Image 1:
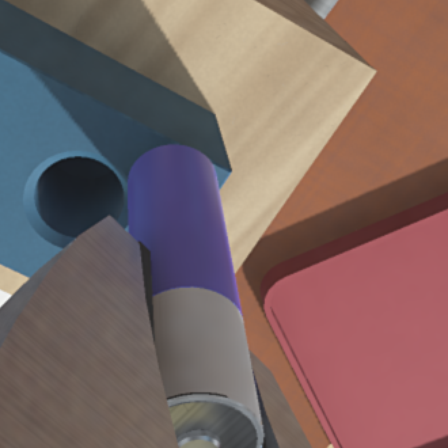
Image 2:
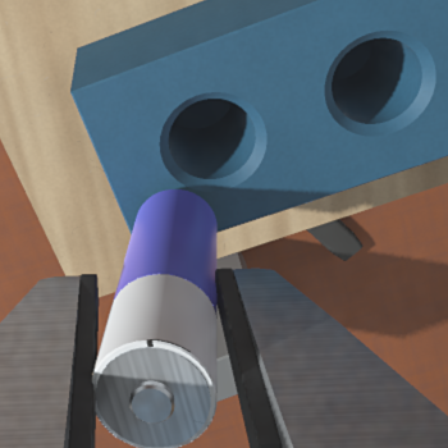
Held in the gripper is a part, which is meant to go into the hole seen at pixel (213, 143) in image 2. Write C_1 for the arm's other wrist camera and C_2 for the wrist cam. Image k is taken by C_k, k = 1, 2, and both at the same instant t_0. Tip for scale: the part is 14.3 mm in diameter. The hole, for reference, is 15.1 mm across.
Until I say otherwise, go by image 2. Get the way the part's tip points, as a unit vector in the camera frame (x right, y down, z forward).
[0.13, -0.29, 0.95]
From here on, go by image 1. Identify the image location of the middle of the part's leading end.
(172,181)
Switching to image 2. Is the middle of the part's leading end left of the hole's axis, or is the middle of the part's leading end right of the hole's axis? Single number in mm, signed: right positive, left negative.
-9.6
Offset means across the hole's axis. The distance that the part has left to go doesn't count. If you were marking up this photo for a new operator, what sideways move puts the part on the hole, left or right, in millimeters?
Right, 9.6 mm
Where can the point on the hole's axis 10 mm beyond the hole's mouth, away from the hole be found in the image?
(221,167)
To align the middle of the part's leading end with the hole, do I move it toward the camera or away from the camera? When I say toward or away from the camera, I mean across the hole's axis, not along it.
Toward
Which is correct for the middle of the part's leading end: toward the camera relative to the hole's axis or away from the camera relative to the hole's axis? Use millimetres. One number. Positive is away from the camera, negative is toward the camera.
12.8
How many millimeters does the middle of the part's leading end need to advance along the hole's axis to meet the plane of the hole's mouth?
2.5 mm
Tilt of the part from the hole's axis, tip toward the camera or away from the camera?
Away
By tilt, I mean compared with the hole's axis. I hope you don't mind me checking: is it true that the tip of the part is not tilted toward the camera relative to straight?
Yes
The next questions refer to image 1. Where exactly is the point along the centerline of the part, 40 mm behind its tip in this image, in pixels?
(190,371)
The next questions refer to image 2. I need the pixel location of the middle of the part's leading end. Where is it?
(176,226)
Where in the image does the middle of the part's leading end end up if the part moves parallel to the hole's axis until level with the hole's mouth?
(175,220)
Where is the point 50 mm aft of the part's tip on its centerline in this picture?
(152,398)
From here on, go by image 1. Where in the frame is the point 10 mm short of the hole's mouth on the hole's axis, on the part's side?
(74,230)
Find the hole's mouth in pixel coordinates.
(78,202)
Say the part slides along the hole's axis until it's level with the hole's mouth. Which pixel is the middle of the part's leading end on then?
(171,175)
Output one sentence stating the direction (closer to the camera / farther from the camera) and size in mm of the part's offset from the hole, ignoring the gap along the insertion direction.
The part is 5.1 mm closer to the camera.
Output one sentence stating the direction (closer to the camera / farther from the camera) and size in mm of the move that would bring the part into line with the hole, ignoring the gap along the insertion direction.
Move it 5.1 mm farther from the camera.
